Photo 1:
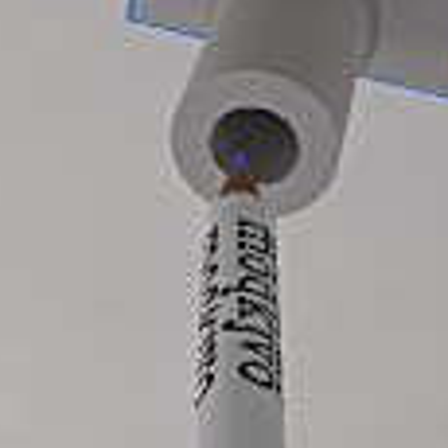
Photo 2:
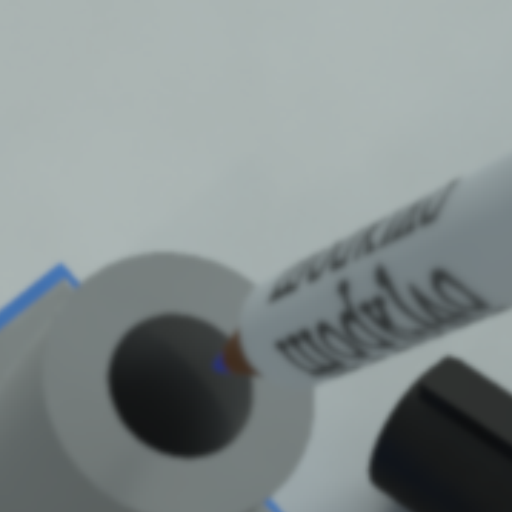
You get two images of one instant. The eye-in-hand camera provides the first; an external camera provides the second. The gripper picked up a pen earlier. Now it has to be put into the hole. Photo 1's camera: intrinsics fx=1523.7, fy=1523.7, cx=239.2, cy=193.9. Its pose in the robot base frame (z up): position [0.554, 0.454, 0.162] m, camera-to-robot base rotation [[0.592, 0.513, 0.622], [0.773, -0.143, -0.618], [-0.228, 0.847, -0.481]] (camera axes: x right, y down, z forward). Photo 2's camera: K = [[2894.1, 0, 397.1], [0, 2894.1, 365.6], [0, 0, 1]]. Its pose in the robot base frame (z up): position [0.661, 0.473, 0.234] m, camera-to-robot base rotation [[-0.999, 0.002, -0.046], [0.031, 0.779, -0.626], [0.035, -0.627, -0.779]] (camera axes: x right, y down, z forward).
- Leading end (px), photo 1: (239, 155)
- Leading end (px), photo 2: (218, 365)
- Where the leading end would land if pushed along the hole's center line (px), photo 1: (245, 138)
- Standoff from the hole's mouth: 4.0 mm
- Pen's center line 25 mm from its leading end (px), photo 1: (239, 262)
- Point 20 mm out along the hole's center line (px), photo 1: (225, 240)
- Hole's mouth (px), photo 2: (181, 385)
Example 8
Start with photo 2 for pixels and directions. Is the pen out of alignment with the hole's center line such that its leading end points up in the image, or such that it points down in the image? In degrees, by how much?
11 deg up
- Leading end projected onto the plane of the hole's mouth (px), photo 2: (201, 383)
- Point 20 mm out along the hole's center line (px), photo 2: (274, 290)
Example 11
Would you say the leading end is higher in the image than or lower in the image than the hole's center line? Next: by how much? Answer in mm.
0.3 mm higher
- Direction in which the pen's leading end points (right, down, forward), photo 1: [0.00, -0.46, 0.89]
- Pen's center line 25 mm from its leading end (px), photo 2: (336, 311)
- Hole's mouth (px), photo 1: (254, 146)
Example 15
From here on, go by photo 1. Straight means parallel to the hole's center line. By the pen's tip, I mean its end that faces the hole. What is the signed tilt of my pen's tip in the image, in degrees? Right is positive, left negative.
-8°
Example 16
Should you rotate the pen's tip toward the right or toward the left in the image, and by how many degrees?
Toward the right, 8°
